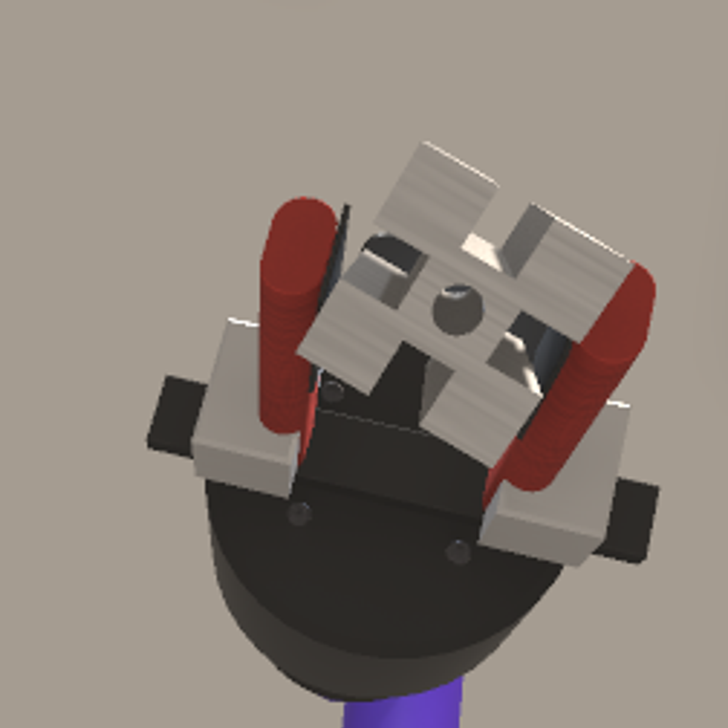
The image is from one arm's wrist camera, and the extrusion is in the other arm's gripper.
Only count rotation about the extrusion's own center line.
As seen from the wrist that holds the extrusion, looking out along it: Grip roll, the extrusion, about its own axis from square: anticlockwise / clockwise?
anticlockwise
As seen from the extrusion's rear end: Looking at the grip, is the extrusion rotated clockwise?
no
